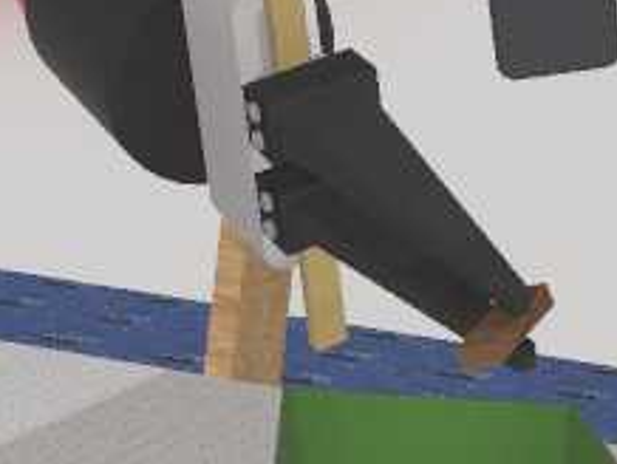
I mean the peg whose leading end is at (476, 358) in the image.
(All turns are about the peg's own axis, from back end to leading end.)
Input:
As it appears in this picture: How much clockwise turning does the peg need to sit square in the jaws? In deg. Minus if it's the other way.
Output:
19

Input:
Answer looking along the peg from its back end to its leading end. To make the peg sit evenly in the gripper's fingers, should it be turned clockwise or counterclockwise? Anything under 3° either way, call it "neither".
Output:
counterclockwise

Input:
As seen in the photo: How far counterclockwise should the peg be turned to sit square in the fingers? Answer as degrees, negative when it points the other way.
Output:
-19
